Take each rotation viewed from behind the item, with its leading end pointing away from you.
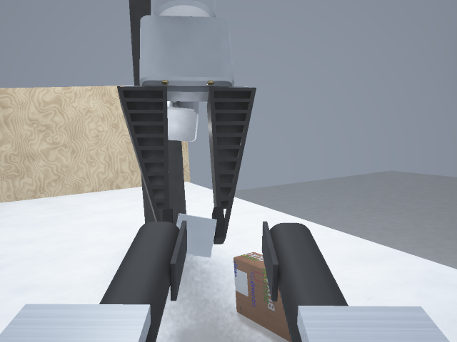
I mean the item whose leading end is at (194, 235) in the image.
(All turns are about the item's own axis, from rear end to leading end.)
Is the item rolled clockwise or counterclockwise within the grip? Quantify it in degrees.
12 degrees counterclockwise
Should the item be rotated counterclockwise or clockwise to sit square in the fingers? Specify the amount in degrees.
12 degrees clockwise
